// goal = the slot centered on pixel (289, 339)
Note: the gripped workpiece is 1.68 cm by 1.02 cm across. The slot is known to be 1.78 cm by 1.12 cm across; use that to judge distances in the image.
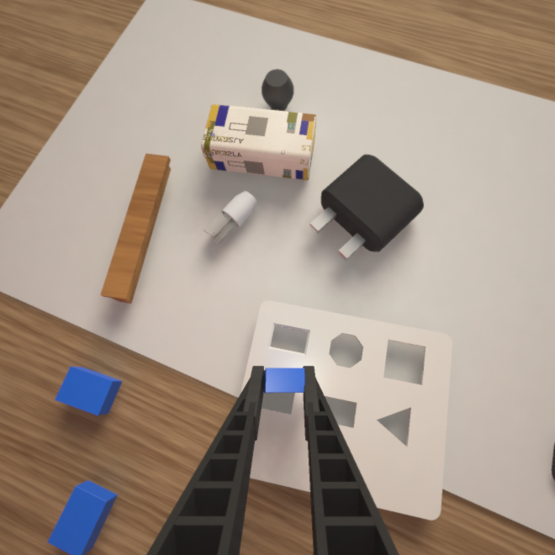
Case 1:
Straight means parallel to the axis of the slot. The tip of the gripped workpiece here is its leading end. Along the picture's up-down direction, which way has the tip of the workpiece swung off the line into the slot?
Downward

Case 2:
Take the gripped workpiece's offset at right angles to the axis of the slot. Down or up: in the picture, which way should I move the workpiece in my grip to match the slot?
up

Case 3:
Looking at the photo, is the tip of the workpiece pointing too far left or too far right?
It's pointing too far left.

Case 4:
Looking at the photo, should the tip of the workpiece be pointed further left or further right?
It should be pointed further right.

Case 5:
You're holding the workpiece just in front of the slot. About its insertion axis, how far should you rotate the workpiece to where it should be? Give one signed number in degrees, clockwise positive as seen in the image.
+11.3°

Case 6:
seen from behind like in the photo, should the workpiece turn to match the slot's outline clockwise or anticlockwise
clockwise

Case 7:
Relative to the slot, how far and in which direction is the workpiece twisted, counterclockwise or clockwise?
It's twisted 11.3° counterclockwise.

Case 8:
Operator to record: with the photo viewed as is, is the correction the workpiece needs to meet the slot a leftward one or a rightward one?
Rightward
